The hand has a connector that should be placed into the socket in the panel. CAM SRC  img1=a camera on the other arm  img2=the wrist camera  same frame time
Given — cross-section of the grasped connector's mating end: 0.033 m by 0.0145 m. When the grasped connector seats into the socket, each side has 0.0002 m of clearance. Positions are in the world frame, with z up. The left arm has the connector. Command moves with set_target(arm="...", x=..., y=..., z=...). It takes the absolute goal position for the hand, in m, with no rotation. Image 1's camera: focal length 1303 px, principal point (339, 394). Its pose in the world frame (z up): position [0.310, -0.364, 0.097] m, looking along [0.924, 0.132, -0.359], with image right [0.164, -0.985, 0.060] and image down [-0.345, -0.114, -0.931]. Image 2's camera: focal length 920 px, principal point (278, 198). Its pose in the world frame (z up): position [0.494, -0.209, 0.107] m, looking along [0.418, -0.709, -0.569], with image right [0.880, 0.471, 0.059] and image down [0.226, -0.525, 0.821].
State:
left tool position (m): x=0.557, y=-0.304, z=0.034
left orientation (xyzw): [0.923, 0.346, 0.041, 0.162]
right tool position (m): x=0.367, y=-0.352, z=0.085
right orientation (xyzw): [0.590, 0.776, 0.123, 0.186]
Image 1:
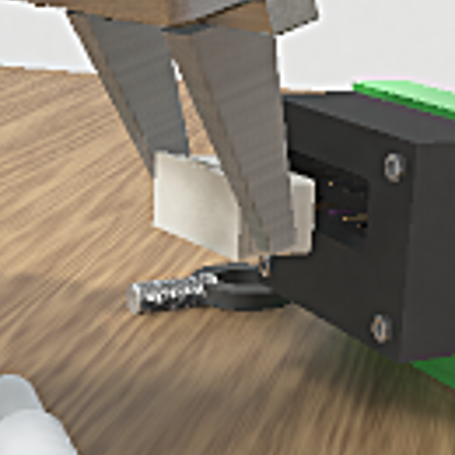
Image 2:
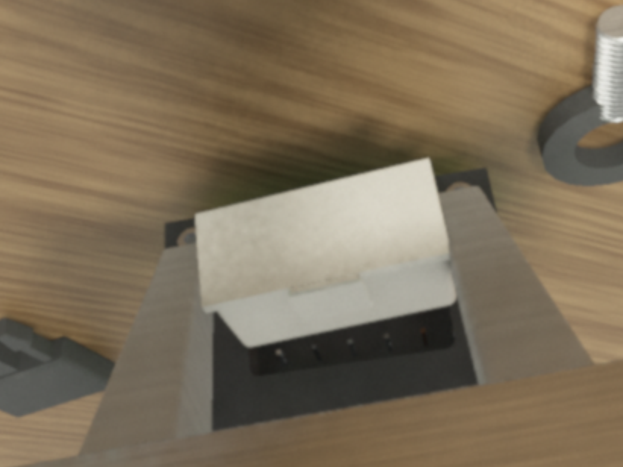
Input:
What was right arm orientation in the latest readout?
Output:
[0.590, 0.776, 0.123, 0.186]
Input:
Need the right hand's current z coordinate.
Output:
0.085 m
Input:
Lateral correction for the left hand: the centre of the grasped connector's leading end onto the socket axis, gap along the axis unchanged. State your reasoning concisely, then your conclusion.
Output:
Now at x=0.557, y=-0.304, z=0.034
Move by x=-0.001, y=-0.001, z=0.000
x: 0.557 - 0.001 = 0.556
y: -0.304 - 0.001 = -0.305
z: 0.034 + 0.000 = 0.034
Answer: set_target(arm="left", x=0.556, y=-0.305, z=0.034)
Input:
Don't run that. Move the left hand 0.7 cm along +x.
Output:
set_target(arm="left", x=0.564, y=-0.304, z=0.034)
